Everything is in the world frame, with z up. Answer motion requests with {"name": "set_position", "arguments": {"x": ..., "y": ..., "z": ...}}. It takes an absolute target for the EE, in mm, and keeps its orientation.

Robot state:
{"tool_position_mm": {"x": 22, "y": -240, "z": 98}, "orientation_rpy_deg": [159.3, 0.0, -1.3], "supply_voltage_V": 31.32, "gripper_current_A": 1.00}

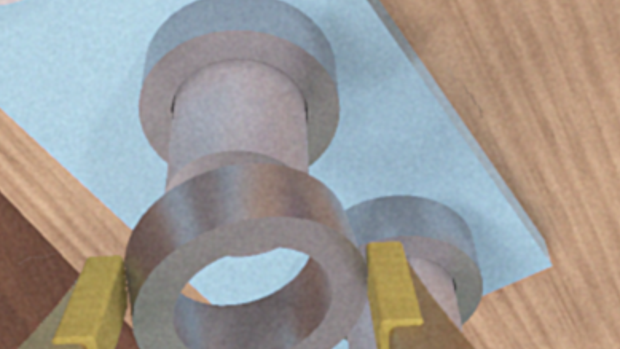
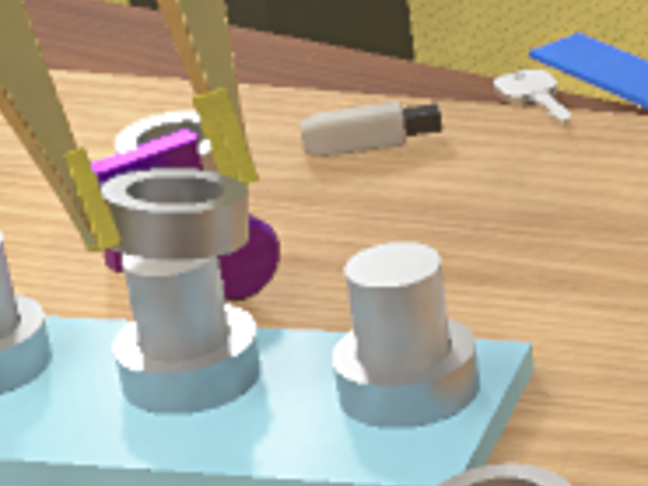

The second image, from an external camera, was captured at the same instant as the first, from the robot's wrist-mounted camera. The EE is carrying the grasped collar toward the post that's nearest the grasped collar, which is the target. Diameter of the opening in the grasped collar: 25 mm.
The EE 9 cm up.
{"name": "set_position", "arguments": {"x": 22, "y": -240, "z": 188}}
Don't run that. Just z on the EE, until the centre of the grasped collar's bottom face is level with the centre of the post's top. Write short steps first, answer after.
Now at {"x": 22, "y": -240, "z": 98}
Move by {"x": 0, "y": 0, "z": -6}
x: 22 + 0 = 22
y: -240 + 0 = -240
z: 98 - 6 = 92
Final answer: {"name": "set_position", "arguments": {"x": 22, "y": -240, "z": 92}}
